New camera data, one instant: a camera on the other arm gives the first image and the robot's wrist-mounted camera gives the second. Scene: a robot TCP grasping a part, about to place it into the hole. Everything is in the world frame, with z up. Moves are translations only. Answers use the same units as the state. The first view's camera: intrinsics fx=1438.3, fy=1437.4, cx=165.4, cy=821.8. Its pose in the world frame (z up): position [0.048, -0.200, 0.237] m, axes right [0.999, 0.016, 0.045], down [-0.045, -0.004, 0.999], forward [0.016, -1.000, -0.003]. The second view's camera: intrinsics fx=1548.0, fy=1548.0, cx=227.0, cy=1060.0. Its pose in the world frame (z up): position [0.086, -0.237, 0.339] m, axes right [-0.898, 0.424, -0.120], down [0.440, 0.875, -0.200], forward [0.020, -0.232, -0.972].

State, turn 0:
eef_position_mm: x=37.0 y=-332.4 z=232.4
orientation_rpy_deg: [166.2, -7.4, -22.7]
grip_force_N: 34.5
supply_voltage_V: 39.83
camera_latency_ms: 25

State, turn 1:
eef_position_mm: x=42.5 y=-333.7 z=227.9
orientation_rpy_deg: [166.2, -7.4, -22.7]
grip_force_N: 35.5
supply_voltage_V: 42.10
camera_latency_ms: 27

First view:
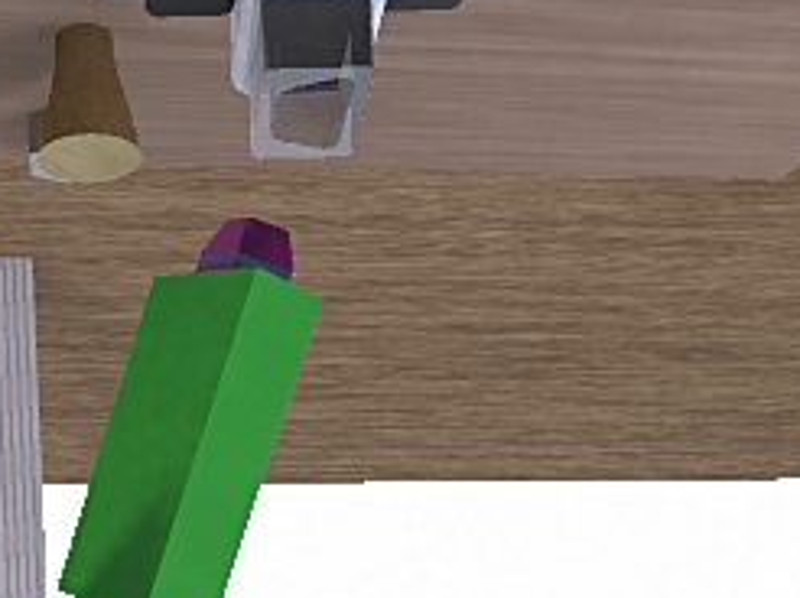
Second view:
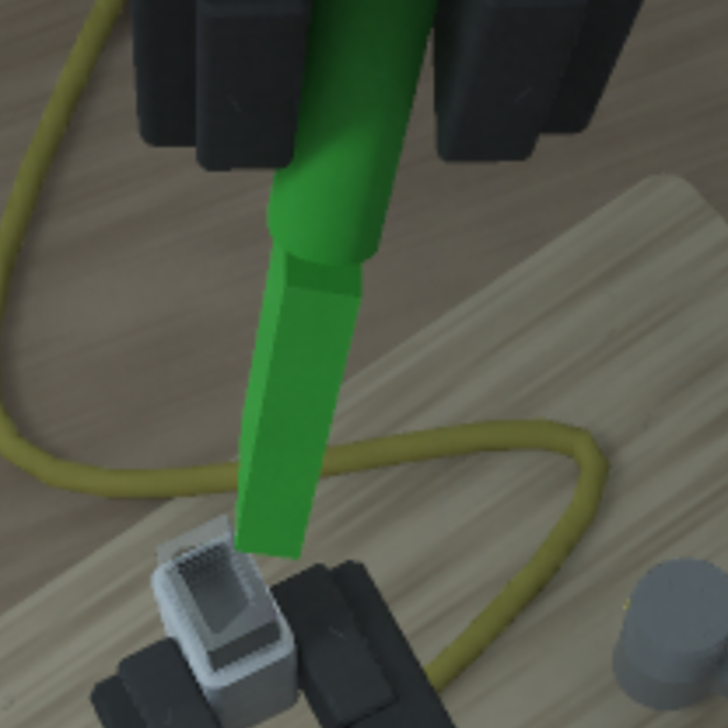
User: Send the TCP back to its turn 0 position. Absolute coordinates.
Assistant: x=37.0 y=-332.4 z=232.4
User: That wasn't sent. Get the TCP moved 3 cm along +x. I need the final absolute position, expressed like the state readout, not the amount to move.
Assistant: x=72.5 y=-333.7 z=227.9
